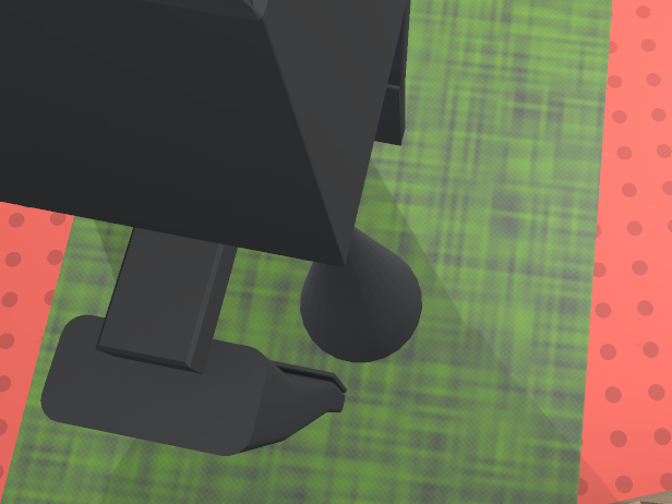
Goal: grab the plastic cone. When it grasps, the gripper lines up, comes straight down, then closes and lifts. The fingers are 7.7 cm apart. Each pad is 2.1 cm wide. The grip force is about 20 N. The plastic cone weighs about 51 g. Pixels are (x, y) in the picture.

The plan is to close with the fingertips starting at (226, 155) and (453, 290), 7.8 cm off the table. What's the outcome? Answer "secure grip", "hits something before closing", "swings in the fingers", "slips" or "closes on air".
secure grip
